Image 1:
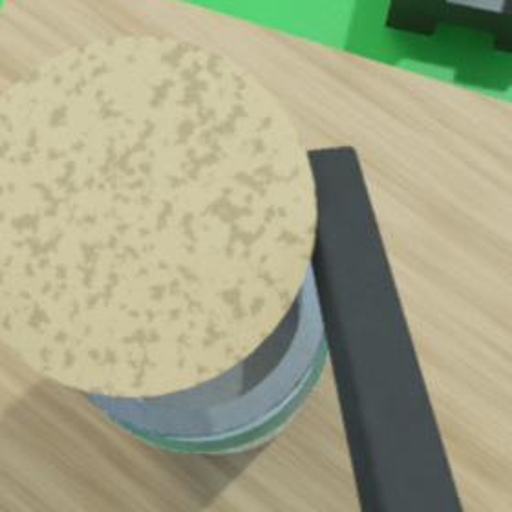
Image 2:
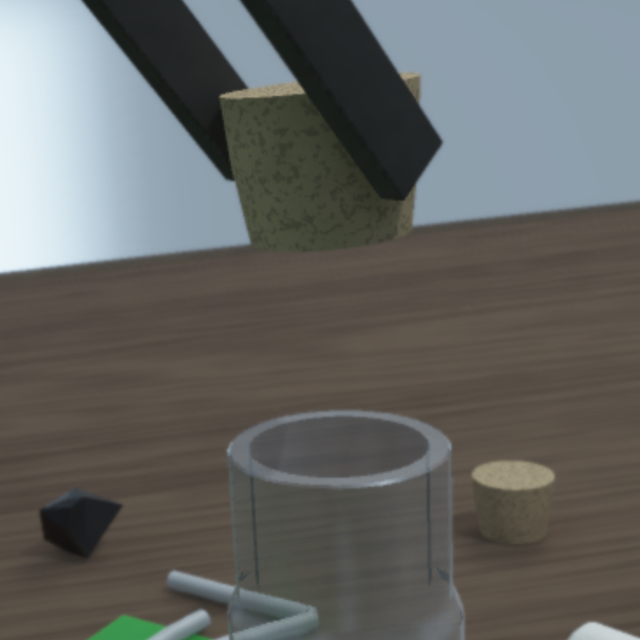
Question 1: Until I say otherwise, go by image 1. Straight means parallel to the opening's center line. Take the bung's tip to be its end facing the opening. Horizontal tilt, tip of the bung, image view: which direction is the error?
Right
